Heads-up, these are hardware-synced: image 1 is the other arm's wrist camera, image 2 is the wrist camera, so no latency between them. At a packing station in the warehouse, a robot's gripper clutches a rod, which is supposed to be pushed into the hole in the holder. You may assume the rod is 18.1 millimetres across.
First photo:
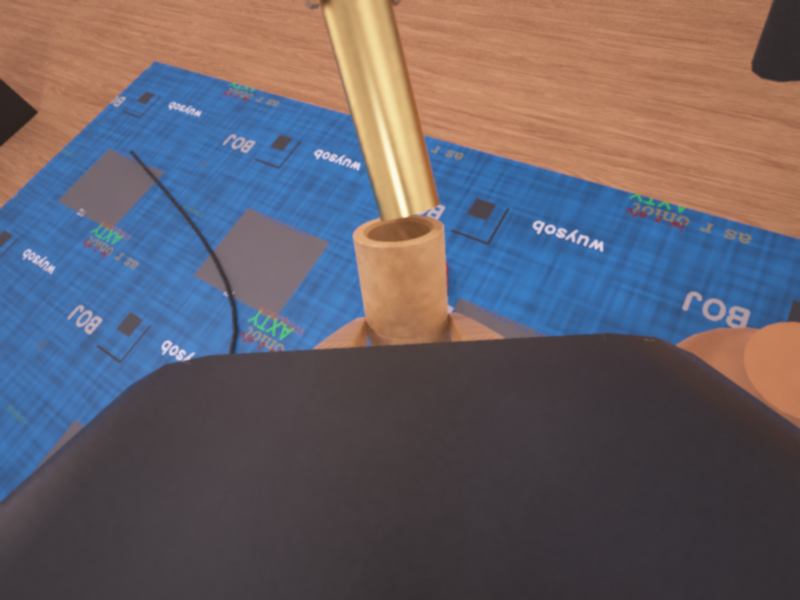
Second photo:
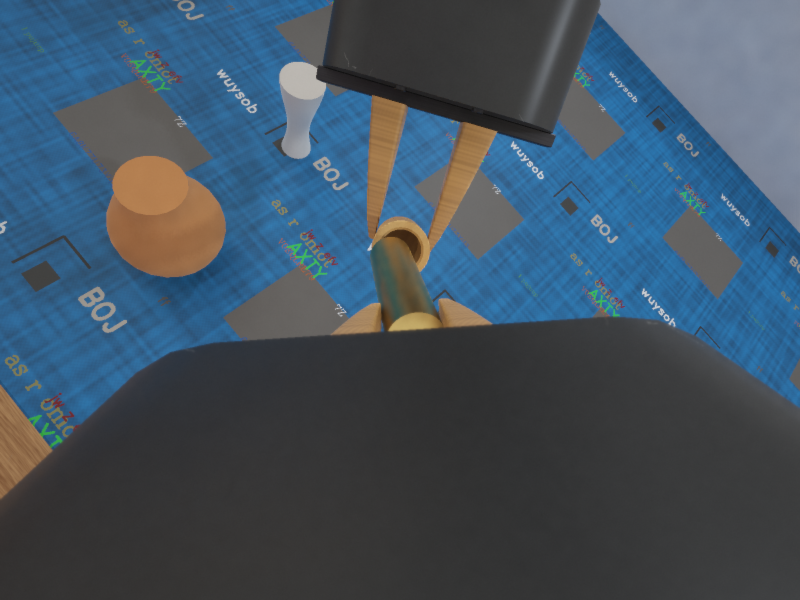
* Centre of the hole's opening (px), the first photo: (398, 228)
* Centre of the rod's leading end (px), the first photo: (409, 211)
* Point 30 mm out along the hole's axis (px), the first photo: (387, 118)
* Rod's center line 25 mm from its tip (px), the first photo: (386, 123)
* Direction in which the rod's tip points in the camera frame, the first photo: [0.26, 0.92, 0.29]
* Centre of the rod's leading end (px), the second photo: (390, 256)
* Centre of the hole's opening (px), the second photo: (400, 250)
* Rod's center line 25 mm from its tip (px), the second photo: (397, 279)
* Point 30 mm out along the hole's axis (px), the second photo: (402, 259)
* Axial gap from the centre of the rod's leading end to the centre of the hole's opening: 3.7 mm
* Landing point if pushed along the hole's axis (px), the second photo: (390, 255)
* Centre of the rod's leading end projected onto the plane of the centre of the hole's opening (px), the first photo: (410, 223)

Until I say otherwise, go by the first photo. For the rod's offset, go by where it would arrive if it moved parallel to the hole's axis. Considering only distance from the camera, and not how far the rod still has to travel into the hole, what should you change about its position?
Move it closer to the camera

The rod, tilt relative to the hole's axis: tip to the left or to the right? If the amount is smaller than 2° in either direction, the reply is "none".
Right

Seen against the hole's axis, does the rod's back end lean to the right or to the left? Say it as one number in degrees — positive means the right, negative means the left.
-10

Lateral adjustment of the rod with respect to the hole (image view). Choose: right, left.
Left

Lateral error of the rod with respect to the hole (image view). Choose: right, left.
Right

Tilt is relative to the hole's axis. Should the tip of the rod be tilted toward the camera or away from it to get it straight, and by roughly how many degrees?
Away from the camera, 11°

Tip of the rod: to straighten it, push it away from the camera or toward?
Away
